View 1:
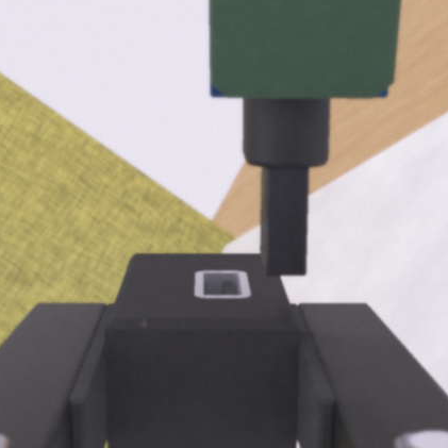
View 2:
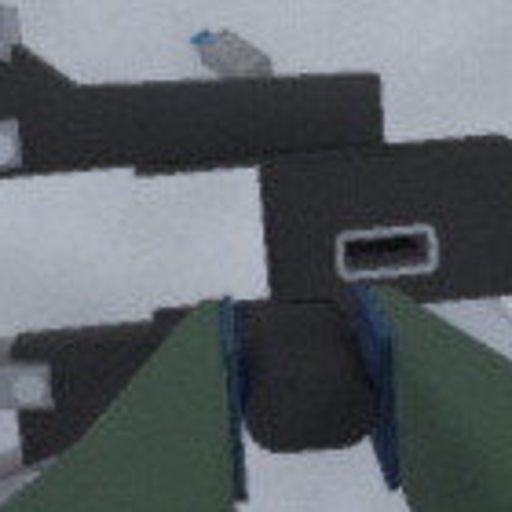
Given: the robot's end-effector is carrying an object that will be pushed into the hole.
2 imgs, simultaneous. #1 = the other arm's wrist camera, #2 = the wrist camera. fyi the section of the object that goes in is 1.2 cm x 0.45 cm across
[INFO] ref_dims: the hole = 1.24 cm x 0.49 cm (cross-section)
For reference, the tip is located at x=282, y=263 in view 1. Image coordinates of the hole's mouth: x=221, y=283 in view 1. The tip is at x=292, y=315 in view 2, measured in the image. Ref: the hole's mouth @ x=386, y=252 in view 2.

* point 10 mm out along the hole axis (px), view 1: x=222, y=209
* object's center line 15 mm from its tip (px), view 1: x=284, y=133
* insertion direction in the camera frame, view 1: [0.00, 0.98, 0.20]
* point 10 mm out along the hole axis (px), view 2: x=395, y=266
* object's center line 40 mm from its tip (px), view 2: x=308, y=401
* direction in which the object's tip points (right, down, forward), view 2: [-0.01, -0.23, 0.97]
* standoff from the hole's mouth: 6.0 mm
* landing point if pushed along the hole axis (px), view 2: x=289, y=305
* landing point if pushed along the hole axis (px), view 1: x=281, y=314
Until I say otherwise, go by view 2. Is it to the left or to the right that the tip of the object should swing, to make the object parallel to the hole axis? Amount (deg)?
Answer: left, 0.8 deg
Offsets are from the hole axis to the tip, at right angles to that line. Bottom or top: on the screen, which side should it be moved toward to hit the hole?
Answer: top
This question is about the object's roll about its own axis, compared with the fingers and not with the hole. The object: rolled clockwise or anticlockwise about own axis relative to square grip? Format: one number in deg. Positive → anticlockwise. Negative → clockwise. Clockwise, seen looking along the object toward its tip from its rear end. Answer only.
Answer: 0.4
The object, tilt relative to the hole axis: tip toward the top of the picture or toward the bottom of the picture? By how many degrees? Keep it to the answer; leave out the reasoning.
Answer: up, 0.1 deg
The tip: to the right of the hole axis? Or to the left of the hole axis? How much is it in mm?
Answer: left, 14.0 mm
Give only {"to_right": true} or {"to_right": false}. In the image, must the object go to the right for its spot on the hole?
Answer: {"to_right": true}
